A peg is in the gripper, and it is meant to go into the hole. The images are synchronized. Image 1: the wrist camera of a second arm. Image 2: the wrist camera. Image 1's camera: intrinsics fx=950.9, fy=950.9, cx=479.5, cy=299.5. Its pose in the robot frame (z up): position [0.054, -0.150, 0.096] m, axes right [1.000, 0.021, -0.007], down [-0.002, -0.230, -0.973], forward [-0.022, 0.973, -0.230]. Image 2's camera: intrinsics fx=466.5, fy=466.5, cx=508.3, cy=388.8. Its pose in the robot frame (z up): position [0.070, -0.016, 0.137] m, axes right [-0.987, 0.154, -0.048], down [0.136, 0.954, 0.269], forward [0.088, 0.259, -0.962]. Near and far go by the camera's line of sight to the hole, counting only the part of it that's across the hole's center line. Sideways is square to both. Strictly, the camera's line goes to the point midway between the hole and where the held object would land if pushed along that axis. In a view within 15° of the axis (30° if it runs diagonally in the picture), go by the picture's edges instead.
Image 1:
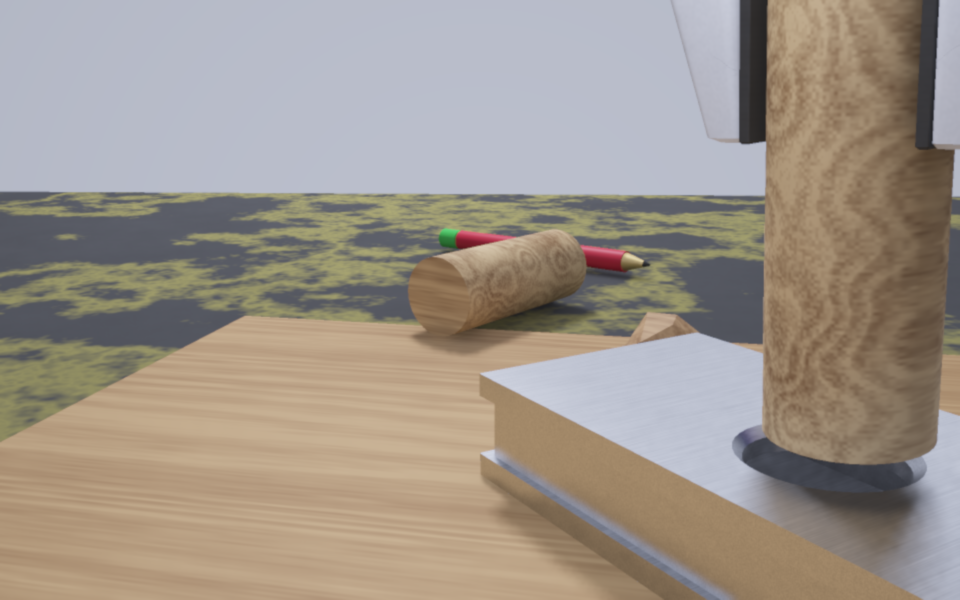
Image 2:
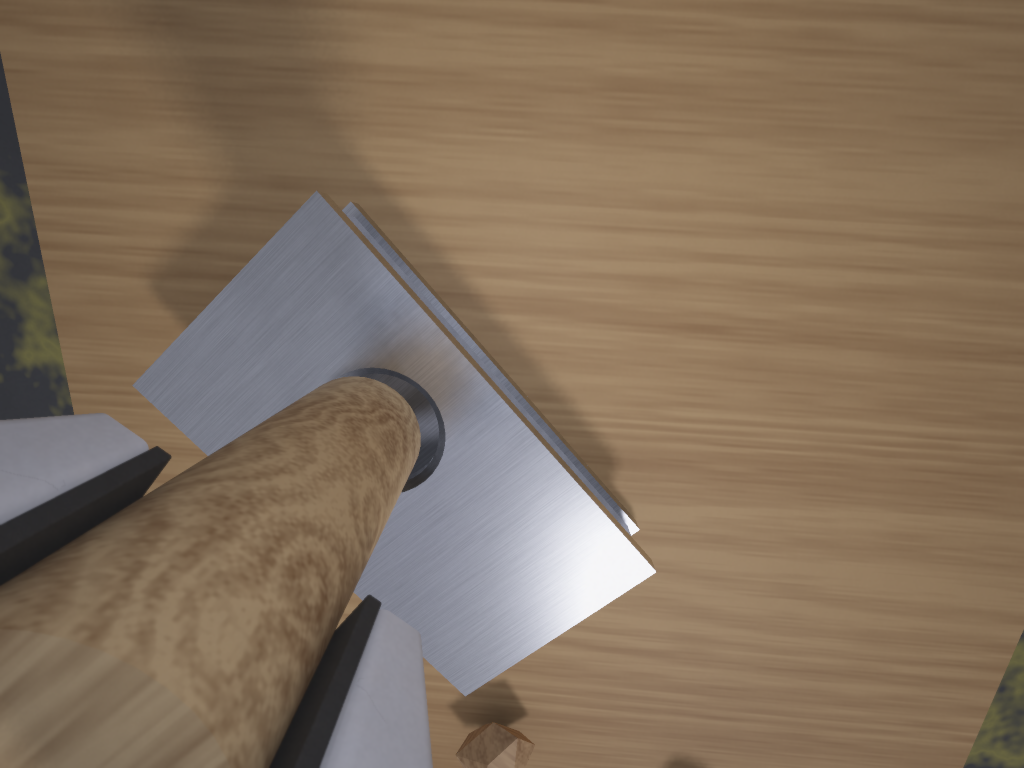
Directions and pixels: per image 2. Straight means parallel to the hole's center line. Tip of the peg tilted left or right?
Left
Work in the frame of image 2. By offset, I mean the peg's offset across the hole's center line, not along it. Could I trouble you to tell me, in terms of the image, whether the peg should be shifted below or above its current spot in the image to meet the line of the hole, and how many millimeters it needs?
Below, 1.1 mm
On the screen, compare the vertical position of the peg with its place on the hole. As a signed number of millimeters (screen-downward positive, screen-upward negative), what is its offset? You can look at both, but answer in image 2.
-1.1 mm
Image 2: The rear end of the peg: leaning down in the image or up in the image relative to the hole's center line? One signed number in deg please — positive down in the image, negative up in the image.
-1
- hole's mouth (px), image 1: (826, 453)
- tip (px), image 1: (846, 430)
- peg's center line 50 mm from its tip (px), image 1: (856, 161)
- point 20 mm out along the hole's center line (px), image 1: (834, 351)
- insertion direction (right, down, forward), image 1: [0.01, 0.97, 0.23]
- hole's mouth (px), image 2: (378, 433)
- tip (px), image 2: (358, 436)
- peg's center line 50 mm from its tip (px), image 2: (248, 560)
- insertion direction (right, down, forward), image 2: [0.05, -0.27, 0.96]
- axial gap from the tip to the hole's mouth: 5.1 mm
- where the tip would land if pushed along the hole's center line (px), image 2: (365, 429)
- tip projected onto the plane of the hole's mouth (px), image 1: (844, 456)
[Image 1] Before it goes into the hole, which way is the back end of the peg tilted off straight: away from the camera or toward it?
The back end is tilted 2° toward the camera.
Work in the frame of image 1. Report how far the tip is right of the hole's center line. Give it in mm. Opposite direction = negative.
+3.3
